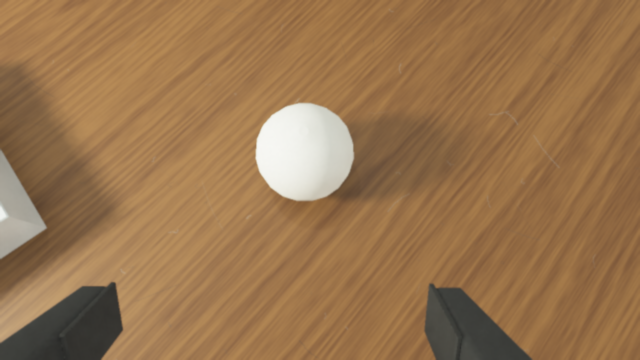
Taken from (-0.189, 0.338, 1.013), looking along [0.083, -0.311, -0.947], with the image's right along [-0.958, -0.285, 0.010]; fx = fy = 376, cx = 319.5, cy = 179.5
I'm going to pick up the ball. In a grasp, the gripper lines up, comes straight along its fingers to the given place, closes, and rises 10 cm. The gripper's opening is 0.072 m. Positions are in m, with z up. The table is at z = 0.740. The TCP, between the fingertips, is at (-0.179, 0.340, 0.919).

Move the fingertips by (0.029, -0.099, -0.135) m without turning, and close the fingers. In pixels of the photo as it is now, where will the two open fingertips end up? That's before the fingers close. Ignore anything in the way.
(247, 142) and (356, 143)

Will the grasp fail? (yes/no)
no

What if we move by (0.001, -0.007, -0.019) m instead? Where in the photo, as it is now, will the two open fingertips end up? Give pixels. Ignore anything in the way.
(161, 281) and (409, 282)

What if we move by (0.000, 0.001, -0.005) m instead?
(127, 312) and (419, 313)
